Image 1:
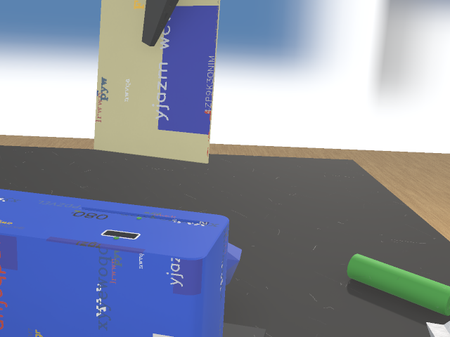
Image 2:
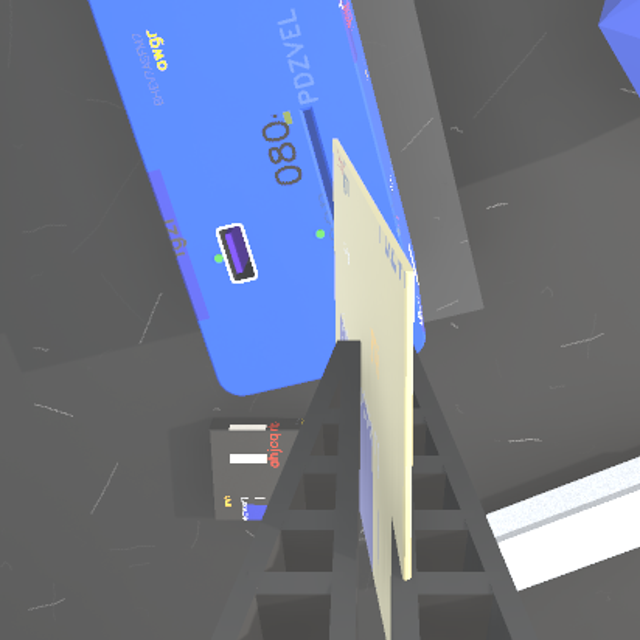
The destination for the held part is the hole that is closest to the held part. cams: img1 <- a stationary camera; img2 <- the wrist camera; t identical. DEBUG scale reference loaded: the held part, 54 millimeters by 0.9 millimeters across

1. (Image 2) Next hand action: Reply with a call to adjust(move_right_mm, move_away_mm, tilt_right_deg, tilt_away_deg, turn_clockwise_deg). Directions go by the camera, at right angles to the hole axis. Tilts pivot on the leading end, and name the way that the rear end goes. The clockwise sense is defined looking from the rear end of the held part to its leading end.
adjust(-0.7, -1.7, -7, 3, -14)
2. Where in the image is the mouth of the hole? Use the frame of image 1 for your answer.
(142, 215)
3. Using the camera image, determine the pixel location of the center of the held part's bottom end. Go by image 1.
(148, 156)
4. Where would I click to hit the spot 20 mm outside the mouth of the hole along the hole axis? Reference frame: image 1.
(143, 168)
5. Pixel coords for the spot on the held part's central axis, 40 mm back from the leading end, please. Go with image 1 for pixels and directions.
(154, 55)
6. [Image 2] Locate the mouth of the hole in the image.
(339, 229)
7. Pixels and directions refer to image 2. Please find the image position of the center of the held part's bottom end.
(336, 274)
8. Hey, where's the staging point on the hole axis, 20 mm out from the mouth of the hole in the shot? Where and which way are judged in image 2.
(335, 257)
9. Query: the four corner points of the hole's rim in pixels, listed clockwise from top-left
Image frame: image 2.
(303, 114), (310, 112), (371, 334), (364, 336)
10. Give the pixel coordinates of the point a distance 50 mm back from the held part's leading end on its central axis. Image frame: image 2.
(367, 375)
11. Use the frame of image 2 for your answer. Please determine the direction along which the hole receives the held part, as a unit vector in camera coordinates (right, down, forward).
[0.00, -0.32, 0.95]
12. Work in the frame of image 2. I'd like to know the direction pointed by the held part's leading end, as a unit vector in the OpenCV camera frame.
[-0.13, -0.29, 0.95]
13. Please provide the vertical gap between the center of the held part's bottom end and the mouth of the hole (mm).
25 mm
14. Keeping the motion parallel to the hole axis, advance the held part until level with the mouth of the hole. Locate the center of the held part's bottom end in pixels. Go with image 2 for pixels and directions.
(341, 236)
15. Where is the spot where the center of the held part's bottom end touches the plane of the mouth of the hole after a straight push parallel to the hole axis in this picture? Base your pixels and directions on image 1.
(146, 216)
